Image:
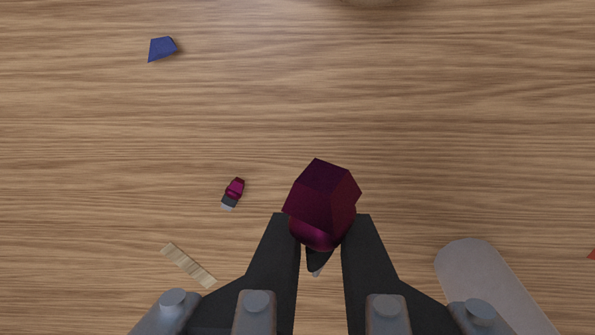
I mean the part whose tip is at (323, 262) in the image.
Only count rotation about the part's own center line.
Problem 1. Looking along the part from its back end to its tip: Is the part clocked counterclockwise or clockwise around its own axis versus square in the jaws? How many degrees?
Clockwise, 29.3°
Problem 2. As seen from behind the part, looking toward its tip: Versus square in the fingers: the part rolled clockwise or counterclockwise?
Clockwise
